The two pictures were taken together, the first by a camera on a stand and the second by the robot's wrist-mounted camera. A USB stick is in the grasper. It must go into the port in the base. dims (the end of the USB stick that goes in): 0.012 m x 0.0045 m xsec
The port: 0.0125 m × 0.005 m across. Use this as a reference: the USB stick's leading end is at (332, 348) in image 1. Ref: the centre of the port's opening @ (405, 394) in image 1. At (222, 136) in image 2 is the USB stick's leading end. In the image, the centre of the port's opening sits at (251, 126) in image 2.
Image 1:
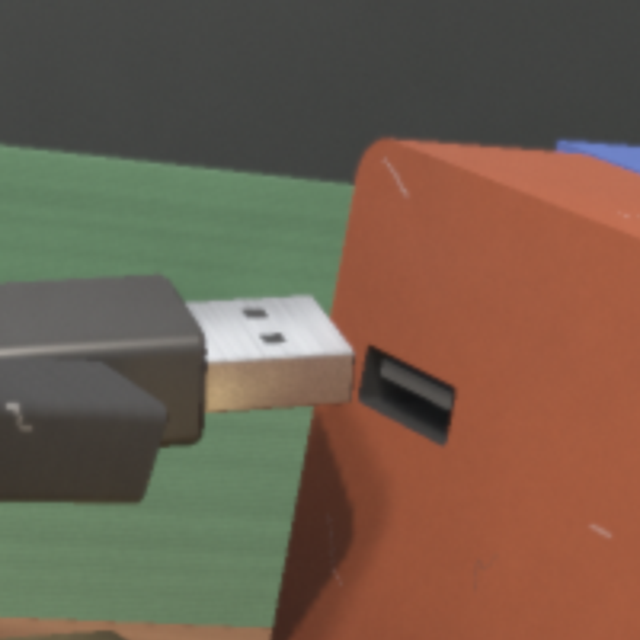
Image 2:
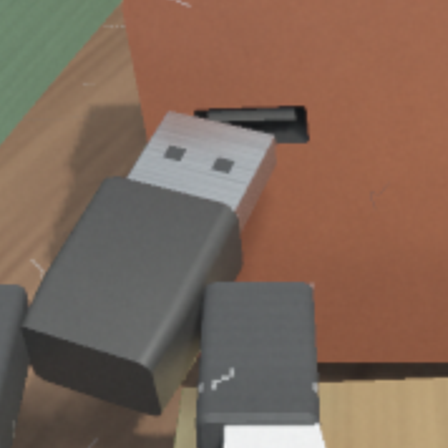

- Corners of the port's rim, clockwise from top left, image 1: (367, 343), (457, 388), (445, 448), (356, 401)
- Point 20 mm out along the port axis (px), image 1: (195, 392)
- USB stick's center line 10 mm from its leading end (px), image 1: (209, 356)
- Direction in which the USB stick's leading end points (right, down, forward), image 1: [0.95, -0.04, 0.30]
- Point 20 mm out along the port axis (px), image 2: (228, 240)
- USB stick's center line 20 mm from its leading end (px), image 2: (141, 280)
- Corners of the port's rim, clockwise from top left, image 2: (192, 109), (305, 105), (309, 143), (198, 146)
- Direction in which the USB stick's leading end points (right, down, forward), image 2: [0.37, -0.77, 0.53]
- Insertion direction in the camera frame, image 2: [0.11, -0.68, 0.72]
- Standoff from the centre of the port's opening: 7 mm
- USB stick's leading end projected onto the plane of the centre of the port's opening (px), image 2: (230, 102)
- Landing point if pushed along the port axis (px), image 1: (399, 349)
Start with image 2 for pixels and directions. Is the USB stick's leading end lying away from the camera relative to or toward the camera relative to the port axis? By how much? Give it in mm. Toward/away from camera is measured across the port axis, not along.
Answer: 3 mm toward
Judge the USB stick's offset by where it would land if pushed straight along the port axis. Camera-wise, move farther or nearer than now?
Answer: Farther
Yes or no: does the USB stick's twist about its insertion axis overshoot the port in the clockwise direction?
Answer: Yes
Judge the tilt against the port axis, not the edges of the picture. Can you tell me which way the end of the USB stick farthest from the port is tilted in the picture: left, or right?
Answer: Left
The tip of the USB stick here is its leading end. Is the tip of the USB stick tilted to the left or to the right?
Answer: The tip is tilted to the right.
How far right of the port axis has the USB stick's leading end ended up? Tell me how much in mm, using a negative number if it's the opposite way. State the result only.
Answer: -3
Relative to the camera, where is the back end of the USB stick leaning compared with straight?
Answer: Away from the camera
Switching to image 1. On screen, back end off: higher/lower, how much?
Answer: Lower, 4.5°
